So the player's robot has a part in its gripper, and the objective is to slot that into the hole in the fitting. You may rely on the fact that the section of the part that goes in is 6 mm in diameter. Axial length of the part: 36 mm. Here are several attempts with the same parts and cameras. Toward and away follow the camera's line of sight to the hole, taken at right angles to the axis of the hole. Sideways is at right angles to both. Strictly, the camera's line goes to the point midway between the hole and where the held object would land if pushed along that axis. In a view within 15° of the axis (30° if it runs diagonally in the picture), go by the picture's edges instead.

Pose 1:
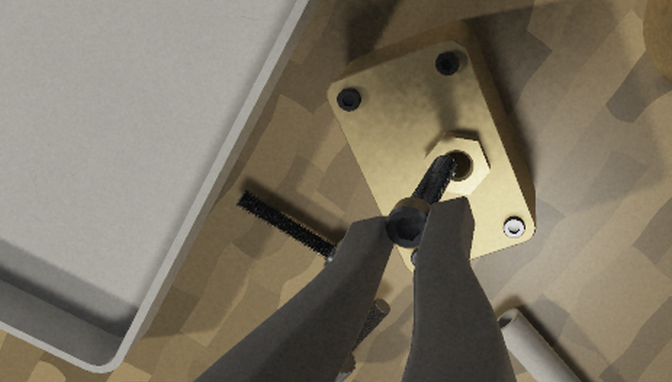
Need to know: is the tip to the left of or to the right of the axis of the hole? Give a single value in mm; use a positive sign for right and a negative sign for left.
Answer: -2.9

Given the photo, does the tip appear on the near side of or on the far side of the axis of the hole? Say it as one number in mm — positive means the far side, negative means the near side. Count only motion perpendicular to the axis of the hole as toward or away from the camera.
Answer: -2.9

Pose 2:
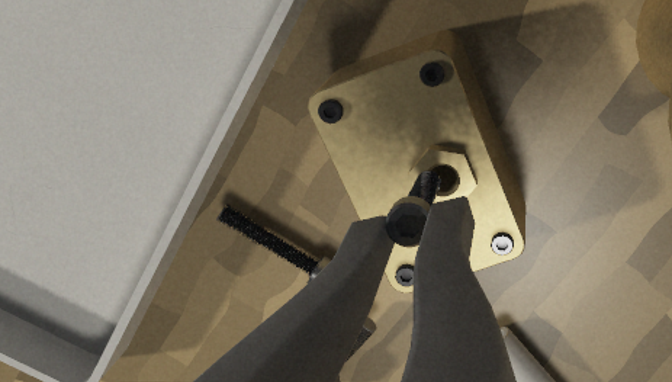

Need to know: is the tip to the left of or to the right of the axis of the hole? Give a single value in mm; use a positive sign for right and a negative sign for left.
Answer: -3.0

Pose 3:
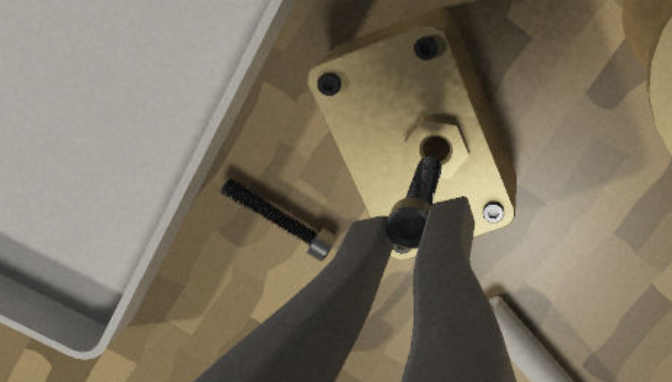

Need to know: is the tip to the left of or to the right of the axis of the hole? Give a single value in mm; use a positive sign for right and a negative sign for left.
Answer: 0.0

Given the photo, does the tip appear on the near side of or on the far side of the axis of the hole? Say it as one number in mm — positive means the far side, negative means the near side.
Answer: 0.0

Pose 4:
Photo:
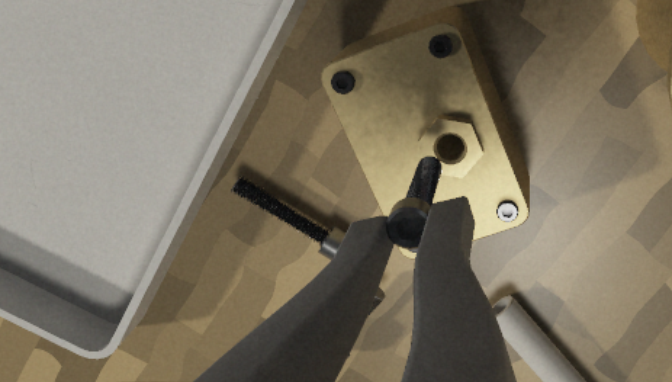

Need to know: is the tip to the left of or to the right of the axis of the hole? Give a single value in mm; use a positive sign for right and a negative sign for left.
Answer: -3.3

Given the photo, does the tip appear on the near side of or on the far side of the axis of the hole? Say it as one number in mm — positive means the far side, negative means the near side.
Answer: 1.8

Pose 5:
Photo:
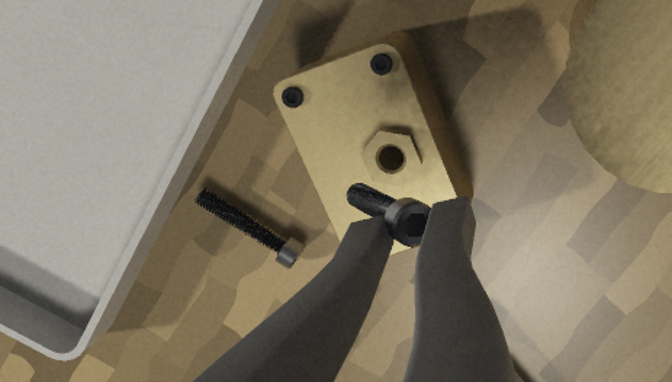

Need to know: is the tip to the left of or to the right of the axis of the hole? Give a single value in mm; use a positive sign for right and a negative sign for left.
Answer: -2.2

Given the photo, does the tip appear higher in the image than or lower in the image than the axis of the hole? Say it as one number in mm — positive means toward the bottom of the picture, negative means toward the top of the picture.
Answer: 0.0

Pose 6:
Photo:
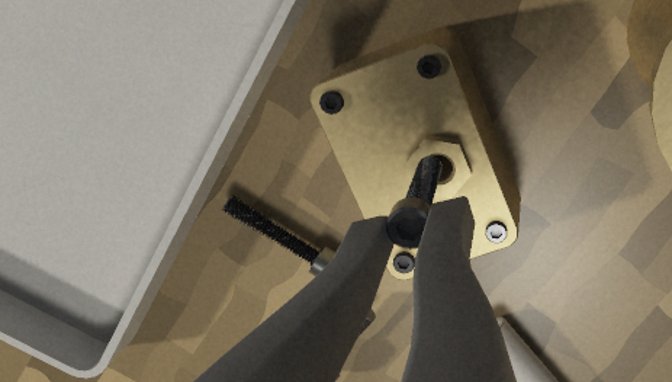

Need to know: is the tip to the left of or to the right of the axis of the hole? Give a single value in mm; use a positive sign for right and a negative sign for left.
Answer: -2.1

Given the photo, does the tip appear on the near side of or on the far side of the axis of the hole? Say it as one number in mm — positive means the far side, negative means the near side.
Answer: -3.3

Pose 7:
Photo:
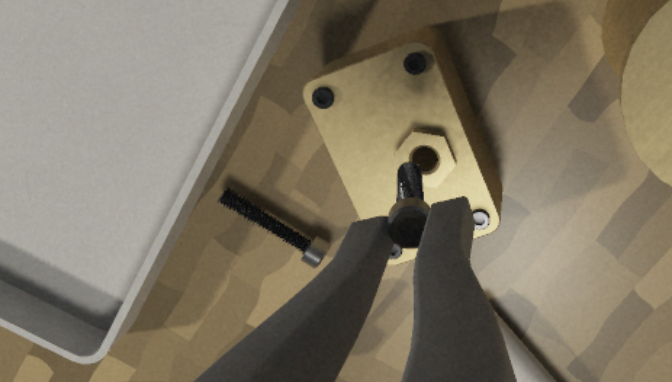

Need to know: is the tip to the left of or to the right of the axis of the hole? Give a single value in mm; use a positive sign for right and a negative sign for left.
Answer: -2.4

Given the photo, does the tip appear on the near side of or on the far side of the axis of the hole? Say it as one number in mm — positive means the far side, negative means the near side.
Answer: -3.6

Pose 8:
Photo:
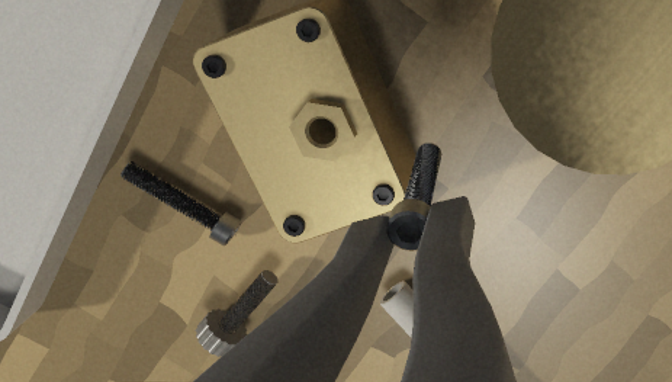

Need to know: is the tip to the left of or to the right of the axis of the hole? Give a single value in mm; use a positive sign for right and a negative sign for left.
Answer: 25.2
